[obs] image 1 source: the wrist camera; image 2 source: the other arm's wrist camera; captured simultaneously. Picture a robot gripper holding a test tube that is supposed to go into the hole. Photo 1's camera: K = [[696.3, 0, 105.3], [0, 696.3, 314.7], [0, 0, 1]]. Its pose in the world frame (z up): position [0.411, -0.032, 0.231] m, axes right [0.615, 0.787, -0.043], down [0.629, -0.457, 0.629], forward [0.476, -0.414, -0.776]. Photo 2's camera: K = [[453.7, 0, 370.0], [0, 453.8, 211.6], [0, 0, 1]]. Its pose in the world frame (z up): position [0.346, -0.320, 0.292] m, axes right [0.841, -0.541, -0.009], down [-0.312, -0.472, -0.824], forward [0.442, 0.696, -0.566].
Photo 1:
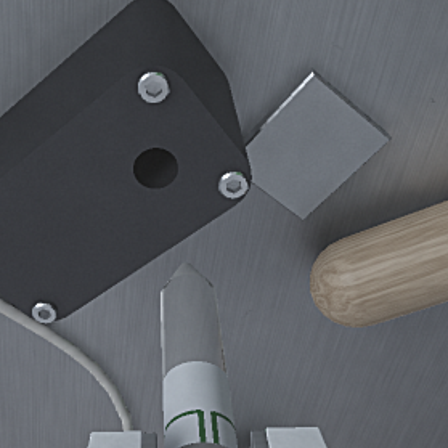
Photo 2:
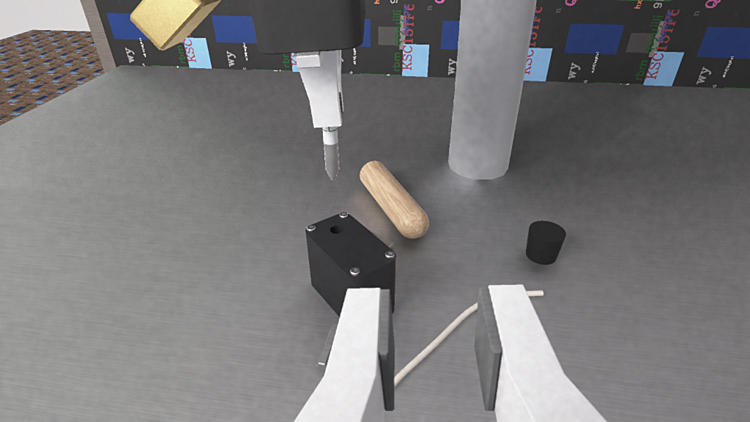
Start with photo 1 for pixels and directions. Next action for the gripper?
Shift the test tube 5 mm to the left and 1 mm away from the viewer. Then push it straight in.
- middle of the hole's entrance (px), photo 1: (155, 168)
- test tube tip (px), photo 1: (185, 268)
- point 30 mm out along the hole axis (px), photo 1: (157, 240)
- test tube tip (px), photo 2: (333, 179)
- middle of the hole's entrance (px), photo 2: (336, 229)
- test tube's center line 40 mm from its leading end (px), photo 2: (329, 127)
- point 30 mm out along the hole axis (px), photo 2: (334, 196)
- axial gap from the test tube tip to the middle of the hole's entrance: 41 mm
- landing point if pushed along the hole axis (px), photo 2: (336, 225)
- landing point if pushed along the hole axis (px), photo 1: (177, 164)
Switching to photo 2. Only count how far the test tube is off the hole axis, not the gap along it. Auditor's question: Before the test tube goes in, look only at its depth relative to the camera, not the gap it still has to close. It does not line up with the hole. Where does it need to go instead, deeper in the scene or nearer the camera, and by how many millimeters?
Nearer the camera, 5 mm
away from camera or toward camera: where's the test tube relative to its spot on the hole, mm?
away from camera, 5 mm
